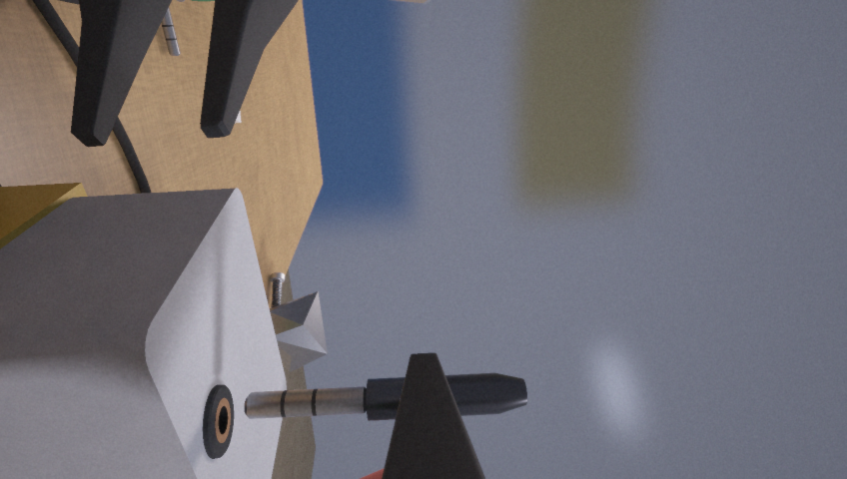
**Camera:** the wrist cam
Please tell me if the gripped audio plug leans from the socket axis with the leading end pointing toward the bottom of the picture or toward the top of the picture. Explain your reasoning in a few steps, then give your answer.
Leading end at [247, 405]
50 mm back along its center line: [447, 395]
If it were straight, that would be at [446, 385]
The difference has a component of 10.3 px toward the bottom of the picture
At about 4.13 px/mm, that's 10.3 / 4.13 = 2.5 mm
Its rear end leans asin(2.5 / 50) = 3° that way, so its leading end points toward the top of the picture
So: up
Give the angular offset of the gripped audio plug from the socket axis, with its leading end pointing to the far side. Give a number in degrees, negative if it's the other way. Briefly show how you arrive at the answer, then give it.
If it were straight, the gripped audio plug would be seen about 73° from end-on
It's seen about 70° from end-on
Its rear end leans 73 - 70 = 3° to the near side, so its leading end points to the far side
So: 3
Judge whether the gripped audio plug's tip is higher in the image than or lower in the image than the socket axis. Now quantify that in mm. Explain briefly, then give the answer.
Leading end at [247, 405], socket at [223, 420]
Gap along the axis ≈ 5.8 mm
Pushed straight in, it lands at [223, 408]
Its miss has a component of 12.1 px toward the top of the picture
Scale that way ≈ 4.33 px/mm
Offset = 12.1 / 4.33 = 2.8 mm
So: higher, 2.8 mm
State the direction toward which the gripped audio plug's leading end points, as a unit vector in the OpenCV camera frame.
[-1.00, 0.04, -0.03]
